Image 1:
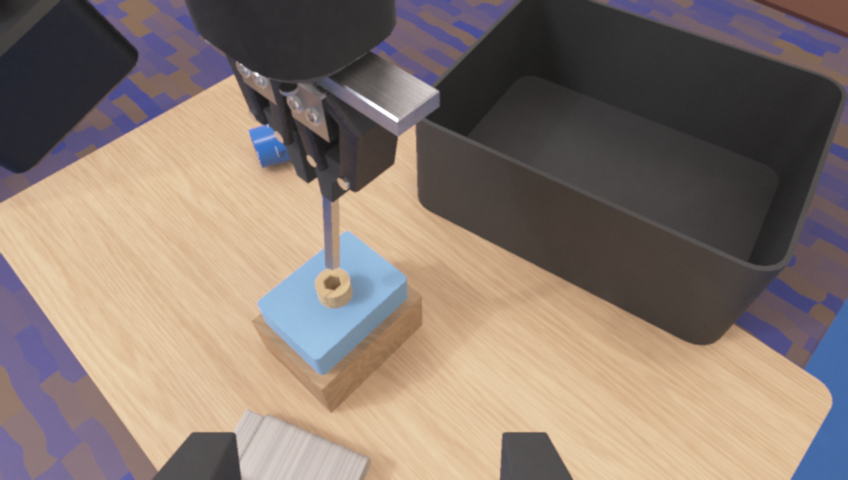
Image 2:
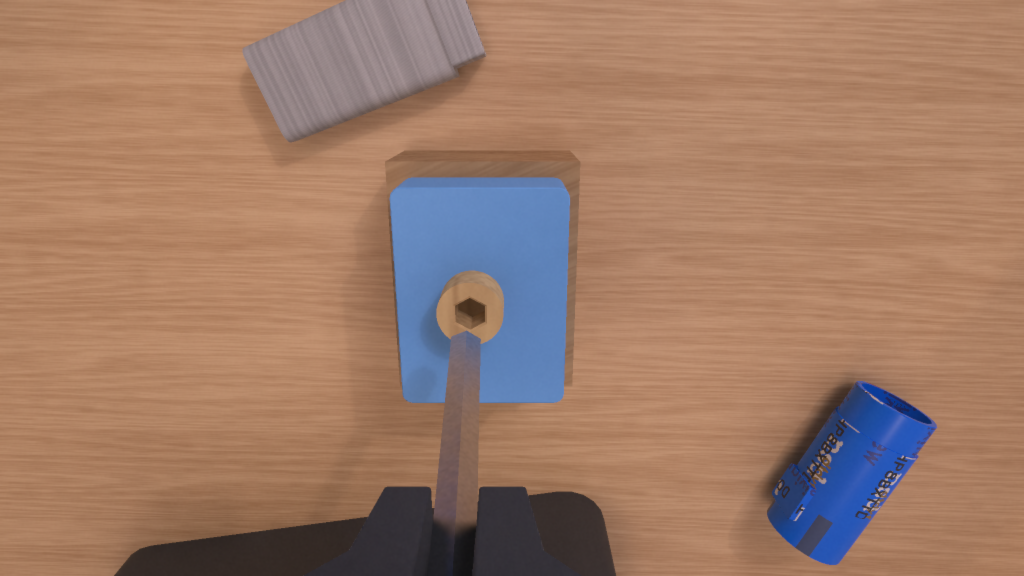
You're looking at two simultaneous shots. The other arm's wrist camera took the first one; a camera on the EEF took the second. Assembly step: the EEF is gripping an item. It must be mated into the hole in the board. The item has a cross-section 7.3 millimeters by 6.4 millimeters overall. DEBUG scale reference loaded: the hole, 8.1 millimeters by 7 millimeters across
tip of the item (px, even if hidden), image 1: [332, 264]
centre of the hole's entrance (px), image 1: [332, 282]
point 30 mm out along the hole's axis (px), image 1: [322, 243]
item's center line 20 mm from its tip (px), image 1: [331, 231]
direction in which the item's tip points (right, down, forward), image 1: [-0.09, 0.71, 0.70]
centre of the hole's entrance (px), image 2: [469, 314]
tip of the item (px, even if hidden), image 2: [465, 343]
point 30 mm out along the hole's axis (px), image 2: [459, 372]
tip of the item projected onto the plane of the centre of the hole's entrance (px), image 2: [469, 322]
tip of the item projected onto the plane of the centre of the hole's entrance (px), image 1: [336, 279]
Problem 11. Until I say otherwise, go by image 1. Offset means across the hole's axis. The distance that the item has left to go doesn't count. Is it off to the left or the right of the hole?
right
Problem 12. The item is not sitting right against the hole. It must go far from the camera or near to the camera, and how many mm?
Near to the camera, by 0.9 mm.
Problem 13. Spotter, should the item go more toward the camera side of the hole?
Yes
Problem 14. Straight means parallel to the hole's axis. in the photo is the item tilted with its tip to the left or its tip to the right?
left
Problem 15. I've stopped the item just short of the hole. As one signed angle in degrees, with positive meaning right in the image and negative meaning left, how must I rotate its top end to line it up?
-8°
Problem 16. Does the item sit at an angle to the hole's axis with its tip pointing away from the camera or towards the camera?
towards
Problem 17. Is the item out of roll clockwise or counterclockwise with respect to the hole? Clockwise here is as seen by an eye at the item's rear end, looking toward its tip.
clockwise
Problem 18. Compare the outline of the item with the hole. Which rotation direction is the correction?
Counterclockwise
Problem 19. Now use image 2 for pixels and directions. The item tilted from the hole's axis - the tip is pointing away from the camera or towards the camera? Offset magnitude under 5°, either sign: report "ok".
towards
